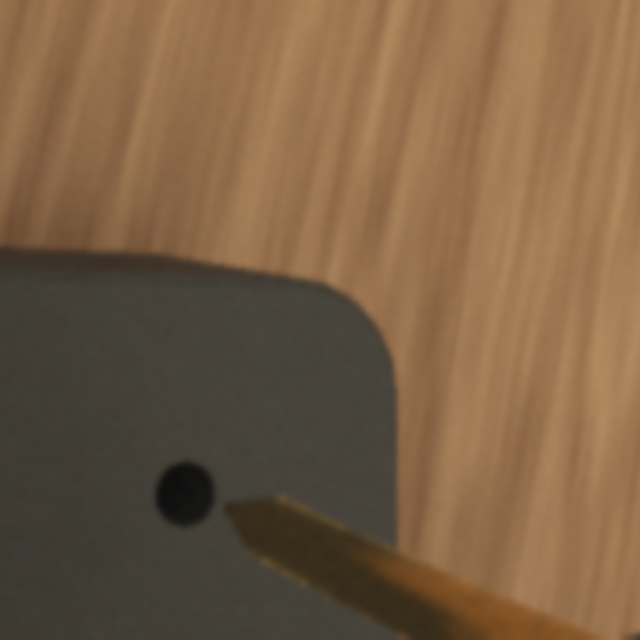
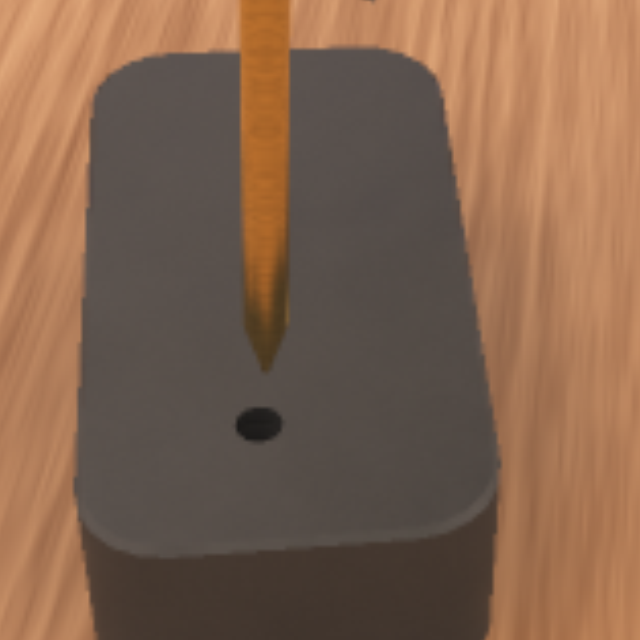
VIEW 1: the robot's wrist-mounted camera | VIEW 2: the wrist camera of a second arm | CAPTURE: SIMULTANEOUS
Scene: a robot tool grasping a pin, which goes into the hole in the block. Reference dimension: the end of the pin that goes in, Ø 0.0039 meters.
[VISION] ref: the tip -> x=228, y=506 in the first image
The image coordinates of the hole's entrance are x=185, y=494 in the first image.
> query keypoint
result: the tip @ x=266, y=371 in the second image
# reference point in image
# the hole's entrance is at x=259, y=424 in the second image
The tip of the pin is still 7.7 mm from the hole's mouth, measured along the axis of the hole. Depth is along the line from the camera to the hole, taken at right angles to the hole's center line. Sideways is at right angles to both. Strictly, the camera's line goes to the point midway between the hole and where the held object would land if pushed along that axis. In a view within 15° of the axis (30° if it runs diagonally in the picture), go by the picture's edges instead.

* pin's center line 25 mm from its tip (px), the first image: x=451, y=616
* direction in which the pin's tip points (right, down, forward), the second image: [-0.11, 0.77, 0.63]
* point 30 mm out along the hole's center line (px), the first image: x=448, y=599

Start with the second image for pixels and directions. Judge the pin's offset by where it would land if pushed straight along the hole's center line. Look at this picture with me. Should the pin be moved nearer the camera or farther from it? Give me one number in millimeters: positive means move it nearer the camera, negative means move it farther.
-0.7 mm

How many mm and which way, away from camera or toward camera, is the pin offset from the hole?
0.7 mm toward the camera.

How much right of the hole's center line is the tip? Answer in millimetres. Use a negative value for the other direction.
0.9

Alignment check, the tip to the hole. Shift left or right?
left

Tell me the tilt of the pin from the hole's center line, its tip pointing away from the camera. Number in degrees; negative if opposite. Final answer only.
-2

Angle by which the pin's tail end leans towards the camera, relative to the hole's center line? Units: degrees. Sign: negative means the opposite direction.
-2
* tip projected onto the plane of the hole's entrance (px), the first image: x=173, y=483
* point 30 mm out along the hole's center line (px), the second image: x=246, y=177
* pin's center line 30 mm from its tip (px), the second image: x=265, y=101

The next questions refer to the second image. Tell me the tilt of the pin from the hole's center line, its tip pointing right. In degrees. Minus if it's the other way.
-2

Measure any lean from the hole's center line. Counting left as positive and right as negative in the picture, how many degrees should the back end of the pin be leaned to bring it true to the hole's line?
2°
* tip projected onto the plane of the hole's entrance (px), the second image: x=268, y=429
